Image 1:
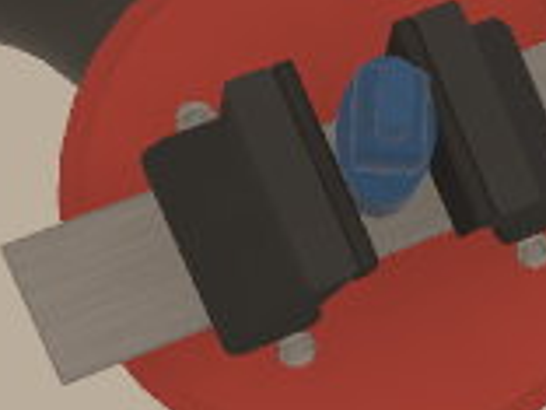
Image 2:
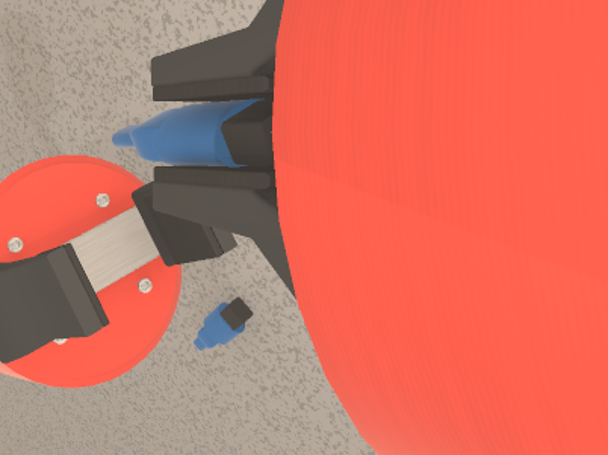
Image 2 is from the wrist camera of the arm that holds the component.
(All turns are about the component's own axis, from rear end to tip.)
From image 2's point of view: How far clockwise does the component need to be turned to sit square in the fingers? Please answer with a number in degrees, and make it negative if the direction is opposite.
25
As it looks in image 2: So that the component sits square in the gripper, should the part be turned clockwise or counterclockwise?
clockwise
